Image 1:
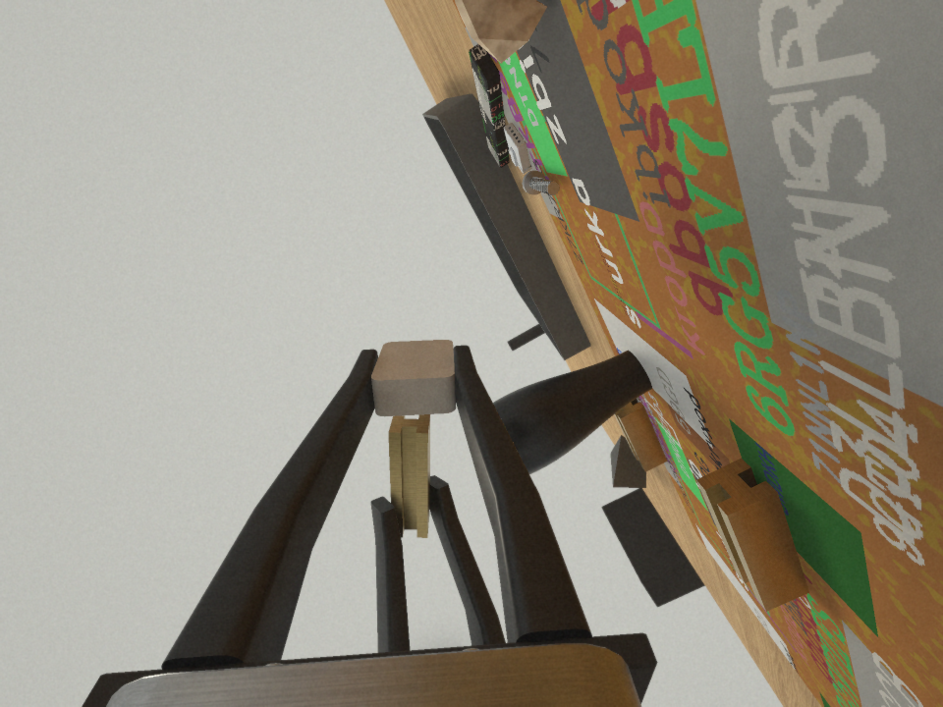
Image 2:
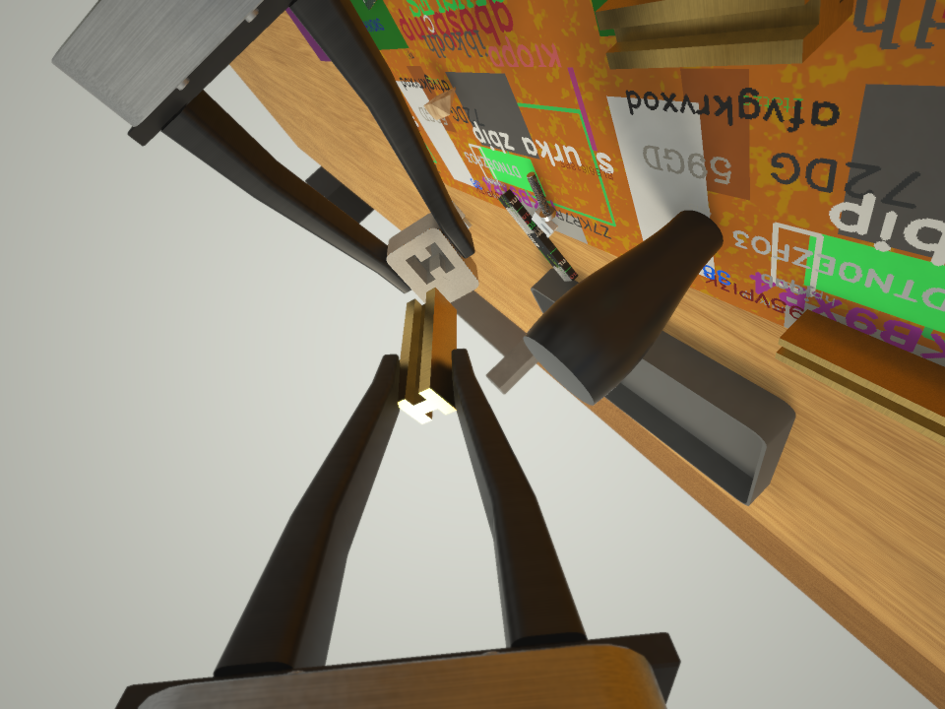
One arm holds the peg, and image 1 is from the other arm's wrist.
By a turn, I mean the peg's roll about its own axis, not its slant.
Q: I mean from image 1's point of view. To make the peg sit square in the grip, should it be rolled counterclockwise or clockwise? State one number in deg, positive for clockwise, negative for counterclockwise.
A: -31
